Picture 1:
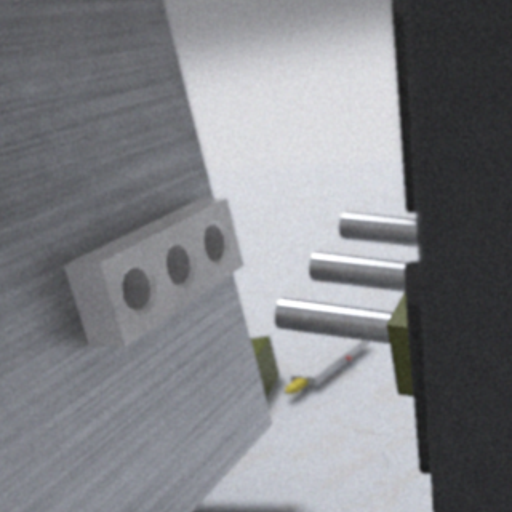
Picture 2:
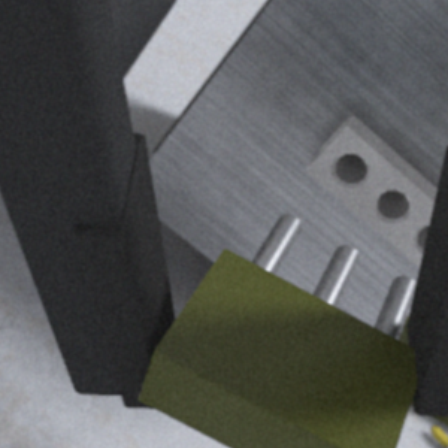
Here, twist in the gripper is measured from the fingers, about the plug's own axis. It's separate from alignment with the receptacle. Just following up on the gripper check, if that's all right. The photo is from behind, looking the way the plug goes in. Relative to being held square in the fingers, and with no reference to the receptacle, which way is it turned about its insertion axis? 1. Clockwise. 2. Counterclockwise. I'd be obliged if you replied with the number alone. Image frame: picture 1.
1
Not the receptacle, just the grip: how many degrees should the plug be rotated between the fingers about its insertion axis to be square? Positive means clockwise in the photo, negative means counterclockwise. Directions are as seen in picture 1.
-19°
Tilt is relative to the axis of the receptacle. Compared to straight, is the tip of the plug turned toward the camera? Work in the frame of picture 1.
Yes
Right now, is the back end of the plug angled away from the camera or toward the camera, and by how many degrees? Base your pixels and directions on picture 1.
Away from the camera, 2 degrees
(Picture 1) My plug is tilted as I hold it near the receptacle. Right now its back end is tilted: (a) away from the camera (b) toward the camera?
a
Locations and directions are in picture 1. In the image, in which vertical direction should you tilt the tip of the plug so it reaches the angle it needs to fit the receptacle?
Down
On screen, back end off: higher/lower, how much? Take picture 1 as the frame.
Lower, 10°
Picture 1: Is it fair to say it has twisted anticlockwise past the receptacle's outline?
Yes
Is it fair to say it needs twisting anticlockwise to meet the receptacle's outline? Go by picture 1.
No
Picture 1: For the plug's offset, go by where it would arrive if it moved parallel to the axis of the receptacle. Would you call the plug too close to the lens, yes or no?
Yes
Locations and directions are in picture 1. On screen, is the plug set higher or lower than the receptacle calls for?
lower
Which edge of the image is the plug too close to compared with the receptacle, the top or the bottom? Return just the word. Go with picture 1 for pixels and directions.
bottom
